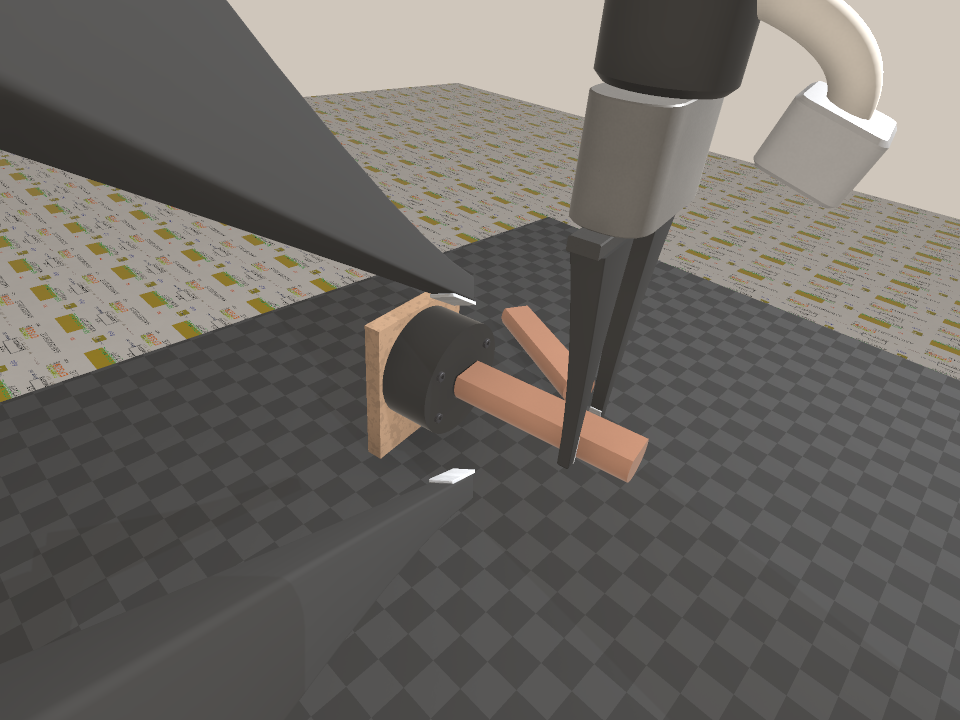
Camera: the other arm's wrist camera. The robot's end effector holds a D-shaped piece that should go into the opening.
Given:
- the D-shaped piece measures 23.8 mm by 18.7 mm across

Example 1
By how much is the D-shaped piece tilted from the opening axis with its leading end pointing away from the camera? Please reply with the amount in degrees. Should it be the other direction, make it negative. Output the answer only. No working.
0

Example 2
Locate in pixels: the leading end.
(466, 378)

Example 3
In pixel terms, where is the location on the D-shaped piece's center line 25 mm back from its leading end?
(505, 396)

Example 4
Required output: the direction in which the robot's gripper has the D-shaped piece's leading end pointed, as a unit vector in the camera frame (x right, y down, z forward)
[-0.82, -0.38, 0.42]

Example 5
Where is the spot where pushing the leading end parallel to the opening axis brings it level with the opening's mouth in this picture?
(464, 377)
